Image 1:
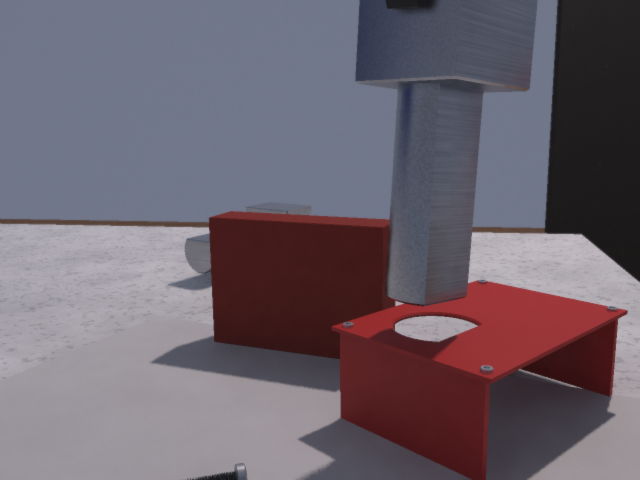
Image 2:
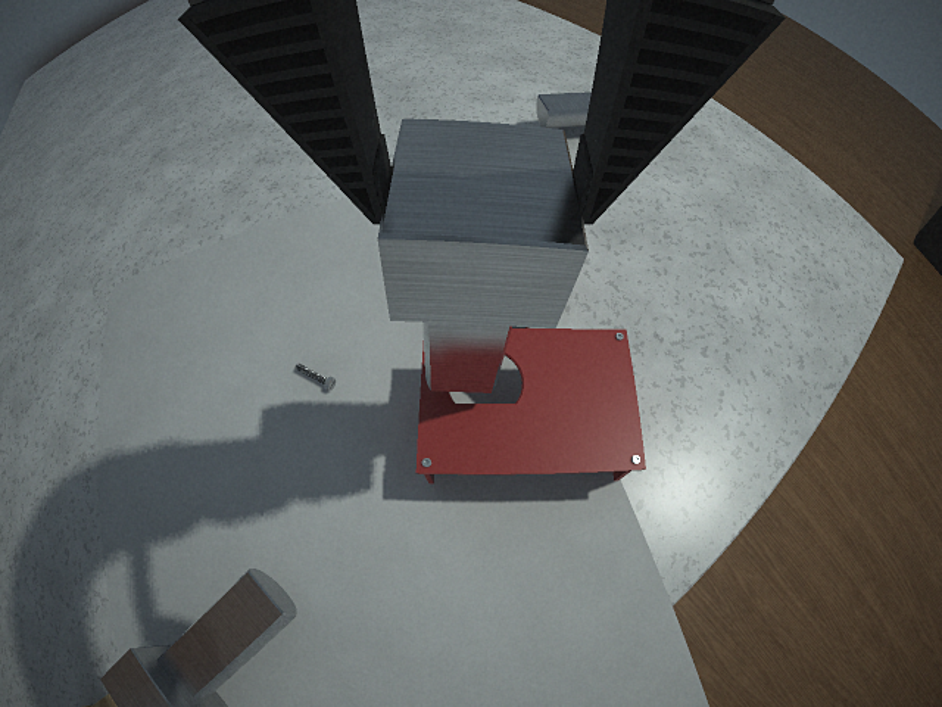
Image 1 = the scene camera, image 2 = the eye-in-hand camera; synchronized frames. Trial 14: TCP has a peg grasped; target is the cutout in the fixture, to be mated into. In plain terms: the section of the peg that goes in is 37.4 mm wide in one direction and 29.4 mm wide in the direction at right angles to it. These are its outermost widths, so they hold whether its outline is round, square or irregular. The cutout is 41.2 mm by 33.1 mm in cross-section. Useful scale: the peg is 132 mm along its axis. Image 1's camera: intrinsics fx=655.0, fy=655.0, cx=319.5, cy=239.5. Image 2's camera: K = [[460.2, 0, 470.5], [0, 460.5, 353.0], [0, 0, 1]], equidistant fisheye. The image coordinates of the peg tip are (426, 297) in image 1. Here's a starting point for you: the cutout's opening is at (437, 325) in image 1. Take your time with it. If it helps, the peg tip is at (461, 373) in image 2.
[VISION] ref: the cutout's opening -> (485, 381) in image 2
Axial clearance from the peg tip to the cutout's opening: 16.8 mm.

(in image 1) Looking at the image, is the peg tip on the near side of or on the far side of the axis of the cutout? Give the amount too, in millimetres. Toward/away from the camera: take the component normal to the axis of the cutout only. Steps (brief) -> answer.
Image 1: leading end at (426, 297), cutout at (437, 325)
Image 2: leading end at (461, 373), cutout at (485, 381)
Let g be the gap along the axis, d the offset away from image 1's camera, and s the offset to the right in image 1
s ≈ -5.1 mm
In image 1 it looks 12.2 mm out along the axis: 0.95 g + 0.32 d = 12.2
In image 2 it looks -12.4 mm across the axis (right is positive): 0.77 d + 0.63 s = -12.4
Solving: g = 16.9 mm, d = -11.9 mm
Answer: Near side, 11.9 mm
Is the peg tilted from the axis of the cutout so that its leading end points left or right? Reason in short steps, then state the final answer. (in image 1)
Leading end at (426, 297)
50 mm back along its center line: (434, 185)
If it were straight, that would be at (429, 186)
The difference has a component of 5.7 px right
At about 2.34 px/mm, that's 5.7 / 2.34 = 2.4 mm
Its rear end leans asin(2.4 / 50) = 3° that way, so its leading end points left
Answer: Left
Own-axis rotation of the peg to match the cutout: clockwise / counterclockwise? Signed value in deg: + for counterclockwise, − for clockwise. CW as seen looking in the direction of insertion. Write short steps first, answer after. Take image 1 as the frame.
Across its leading end, its midline runs from (403, 291) to (451, 303)
Matched to the cutout, that would run from (403, 291) to (451, 303)
So it's rolled about 0°
Answer: 0
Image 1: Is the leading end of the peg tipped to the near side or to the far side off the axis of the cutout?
Near side
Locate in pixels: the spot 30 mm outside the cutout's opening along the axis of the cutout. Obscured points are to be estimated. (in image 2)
(486, 356)
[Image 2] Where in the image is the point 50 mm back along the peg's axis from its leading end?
(467, 323)
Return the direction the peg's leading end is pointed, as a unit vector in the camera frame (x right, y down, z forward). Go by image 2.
[-0.07, 0.46, 0.89]
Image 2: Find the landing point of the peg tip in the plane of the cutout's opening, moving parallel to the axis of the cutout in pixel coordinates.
(462, 386)
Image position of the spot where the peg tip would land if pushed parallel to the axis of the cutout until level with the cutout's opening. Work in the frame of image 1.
(425, 333)
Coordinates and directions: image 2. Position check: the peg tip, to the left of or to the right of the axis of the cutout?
Left
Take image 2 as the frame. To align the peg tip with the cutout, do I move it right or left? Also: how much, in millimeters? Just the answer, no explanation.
Right, 12.5 mm
